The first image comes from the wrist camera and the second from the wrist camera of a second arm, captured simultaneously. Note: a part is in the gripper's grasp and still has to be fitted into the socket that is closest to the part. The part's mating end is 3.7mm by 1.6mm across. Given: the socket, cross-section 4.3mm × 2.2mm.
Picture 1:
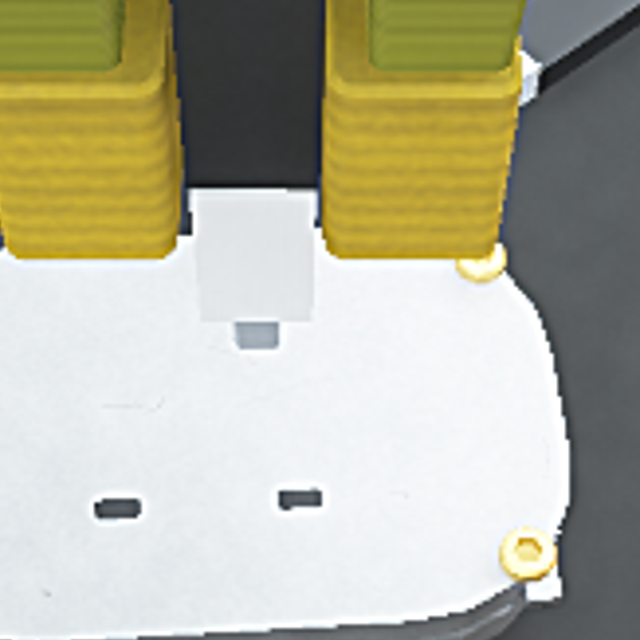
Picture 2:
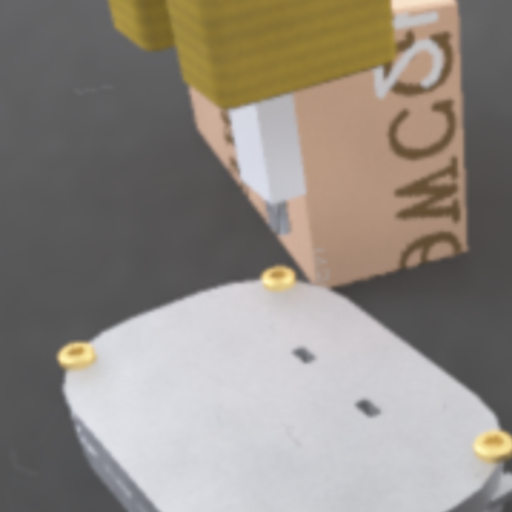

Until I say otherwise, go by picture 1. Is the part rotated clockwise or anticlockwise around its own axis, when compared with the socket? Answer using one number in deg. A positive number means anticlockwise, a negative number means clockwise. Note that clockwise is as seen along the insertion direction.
-4
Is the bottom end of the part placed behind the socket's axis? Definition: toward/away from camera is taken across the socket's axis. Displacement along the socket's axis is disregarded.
Yes
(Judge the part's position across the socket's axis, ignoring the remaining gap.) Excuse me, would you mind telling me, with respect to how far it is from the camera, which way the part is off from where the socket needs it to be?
Too far from the camera
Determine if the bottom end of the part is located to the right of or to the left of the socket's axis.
Left
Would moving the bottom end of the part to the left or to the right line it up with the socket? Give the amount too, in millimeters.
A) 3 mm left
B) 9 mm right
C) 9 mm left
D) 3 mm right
D
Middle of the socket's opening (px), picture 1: (299, 498)
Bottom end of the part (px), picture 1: (258, 340)
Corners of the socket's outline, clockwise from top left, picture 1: (275, 489), (321, 487), (323, 507), (276, 510)
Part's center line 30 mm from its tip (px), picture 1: (250, 68)
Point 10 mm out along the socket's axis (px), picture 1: (300, 440)
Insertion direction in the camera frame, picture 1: [0.00, 0.52, 0.86]
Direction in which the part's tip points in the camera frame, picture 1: [0.00, 0.52, 0.86]
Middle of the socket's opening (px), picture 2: (304, 355)
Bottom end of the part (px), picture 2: (280, 229)
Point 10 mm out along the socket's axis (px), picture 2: (294, 293)
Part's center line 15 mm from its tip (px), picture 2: (262, 114)
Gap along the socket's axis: 22 mm
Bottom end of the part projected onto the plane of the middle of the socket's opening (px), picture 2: (302, 371)
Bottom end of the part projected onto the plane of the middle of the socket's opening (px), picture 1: (261, 479)
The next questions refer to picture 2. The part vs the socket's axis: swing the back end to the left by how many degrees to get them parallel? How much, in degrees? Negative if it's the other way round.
0
